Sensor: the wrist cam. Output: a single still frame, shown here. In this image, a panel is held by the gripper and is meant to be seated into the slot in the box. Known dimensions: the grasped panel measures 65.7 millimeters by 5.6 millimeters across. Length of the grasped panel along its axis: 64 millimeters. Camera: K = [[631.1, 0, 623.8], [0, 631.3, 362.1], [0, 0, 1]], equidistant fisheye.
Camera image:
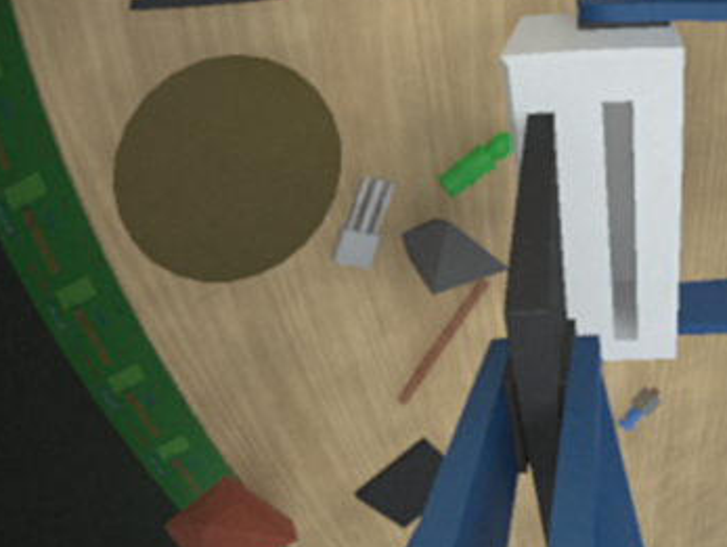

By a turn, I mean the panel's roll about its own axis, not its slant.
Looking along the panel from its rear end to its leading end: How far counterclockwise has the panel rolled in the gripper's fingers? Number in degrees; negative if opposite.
-1.9
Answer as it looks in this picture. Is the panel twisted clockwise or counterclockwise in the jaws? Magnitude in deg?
Clockwise, 1.9°
